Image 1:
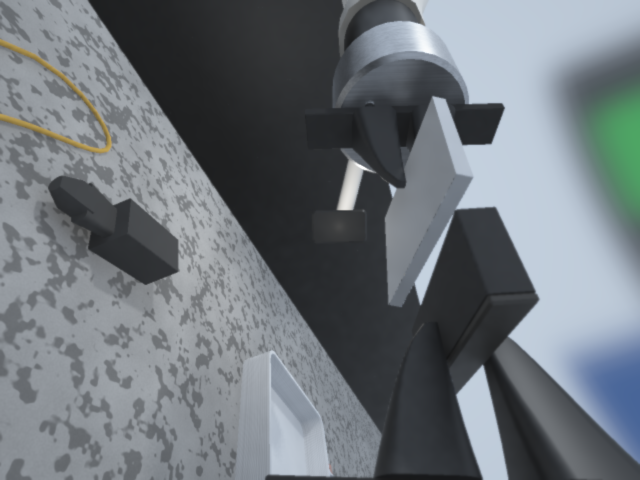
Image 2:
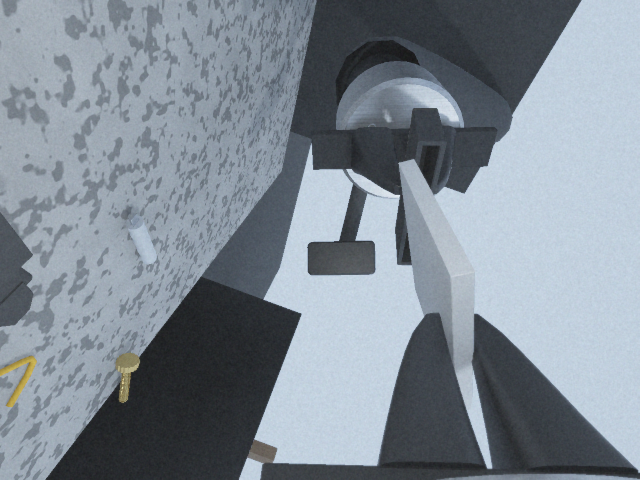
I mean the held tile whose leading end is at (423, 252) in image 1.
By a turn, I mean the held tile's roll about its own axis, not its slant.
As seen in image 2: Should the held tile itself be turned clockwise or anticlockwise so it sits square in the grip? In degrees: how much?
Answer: clockwise, 12 deg
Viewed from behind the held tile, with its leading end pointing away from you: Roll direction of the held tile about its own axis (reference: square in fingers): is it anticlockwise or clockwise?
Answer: anticlockwise
